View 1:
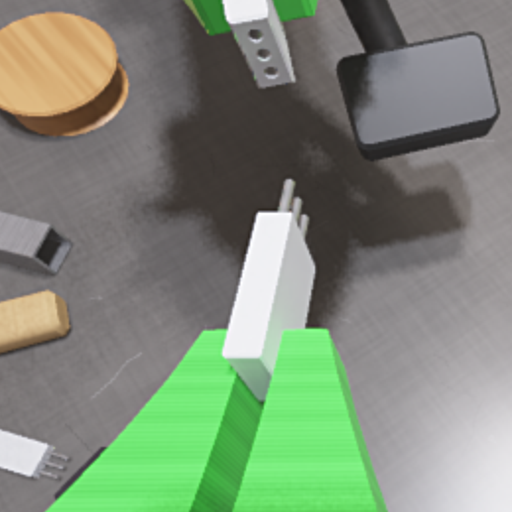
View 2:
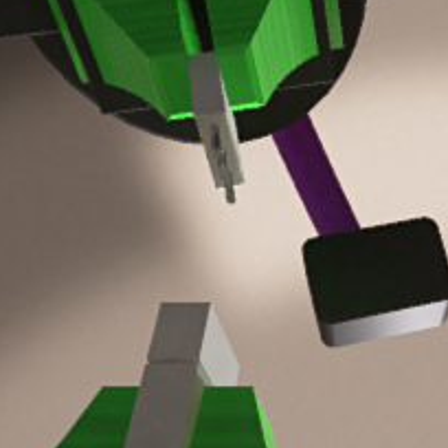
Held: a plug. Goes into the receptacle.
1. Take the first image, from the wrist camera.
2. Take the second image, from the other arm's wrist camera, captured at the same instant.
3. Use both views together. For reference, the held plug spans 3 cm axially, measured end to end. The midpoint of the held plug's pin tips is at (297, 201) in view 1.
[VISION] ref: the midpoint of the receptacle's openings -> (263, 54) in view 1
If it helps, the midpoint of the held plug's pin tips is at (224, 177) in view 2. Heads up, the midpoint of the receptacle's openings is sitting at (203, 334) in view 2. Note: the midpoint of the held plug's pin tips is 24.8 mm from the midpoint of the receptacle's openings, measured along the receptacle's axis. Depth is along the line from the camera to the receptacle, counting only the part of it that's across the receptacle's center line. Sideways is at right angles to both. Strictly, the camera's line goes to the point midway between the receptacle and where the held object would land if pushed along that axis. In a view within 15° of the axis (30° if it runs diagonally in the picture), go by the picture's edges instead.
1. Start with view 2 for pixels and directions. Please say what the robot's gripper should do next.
Tilt the plug's rear end 9.4° right and 16.3° closer to the camera, pivoting on its tip. Shift the plug 0.0015 m right and 0.0032 m farther from the camera. Then guide it straight in.

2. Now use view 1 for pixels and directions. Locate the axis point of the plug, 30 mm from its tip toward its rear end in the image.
(259, 378)

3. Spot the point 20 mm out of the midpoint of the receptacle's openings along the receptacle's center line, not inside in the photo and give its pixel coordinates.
(284, 159)

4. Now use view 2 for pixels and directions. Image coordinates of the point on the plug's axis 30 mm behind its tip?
(212, 89)

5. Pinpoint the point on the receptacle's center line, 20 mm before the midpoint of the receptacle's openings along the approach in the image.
(226, 221)

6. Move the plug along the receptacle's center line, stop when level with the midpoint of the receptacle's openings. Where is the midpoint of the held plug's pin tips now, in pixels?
(193, 316)

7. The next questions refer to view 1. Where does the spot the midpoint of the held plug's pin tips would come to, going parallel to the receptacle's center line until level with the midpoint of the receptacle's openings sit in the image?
(271, 72)
